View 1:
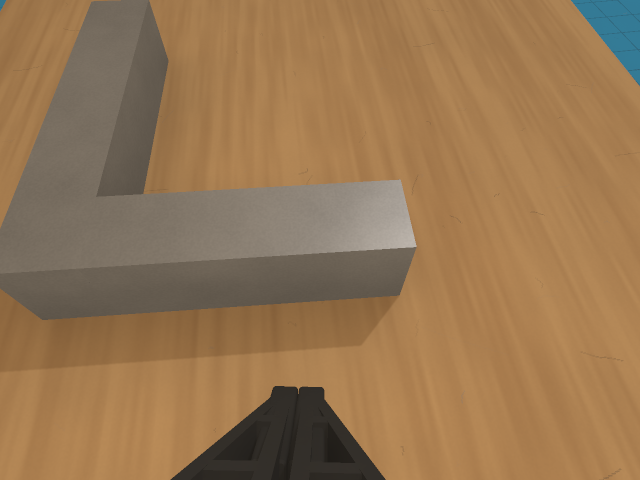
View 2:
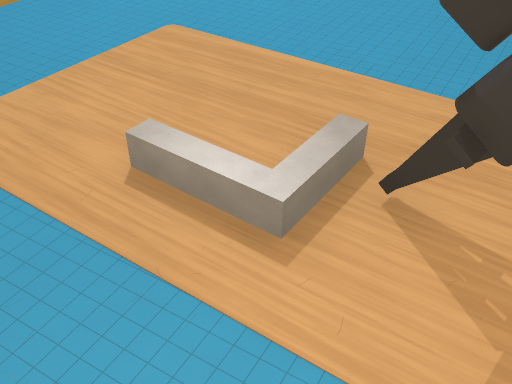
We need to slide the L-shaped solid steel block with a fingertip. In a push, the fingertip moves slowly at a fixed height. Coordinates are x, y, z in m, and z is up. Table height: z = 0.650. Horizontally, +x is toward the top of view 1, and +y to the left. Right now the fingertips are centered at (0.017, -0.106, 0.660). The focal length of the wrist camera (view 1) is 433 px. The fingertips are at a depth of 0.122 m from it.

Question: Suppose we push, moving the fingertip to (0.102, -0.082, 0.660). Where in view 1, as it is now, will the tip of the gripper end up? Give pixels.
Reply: (242, 178)

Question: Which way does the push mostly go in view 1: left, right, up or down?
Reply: up

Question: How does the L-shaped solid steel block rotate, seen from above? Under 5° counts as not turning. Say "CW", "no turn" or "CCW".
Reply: CCW

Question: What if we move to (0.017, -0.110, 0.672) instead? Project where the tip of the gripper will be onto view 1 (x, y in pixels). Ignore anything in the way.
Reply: (310, 394)
